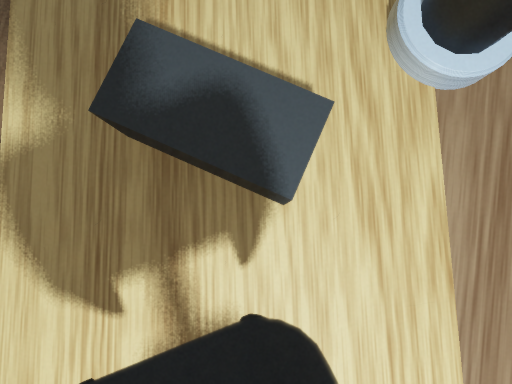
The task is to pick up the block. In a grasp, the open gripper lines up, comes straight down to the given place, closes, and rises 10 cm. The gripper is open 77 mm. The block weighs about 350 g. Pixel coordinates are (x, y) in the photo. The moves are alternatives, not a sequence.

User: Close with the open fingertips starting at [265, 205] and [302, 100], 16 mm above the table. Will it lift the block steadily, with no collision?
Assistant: Yes

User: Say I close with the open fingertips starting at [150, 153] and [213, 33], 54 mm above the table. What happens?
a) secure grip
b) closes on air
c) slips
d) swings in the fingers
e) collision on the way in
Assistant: b

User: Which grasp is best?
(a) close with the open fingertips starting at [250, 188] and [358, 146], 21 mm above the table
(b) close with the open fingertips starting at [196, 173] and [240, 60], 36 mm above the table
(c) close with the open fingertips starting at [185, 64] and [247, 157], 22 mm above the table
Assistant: (b)

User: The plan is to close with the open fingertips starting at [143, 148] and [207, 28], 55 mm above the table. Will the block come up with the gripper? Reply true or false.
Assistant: false
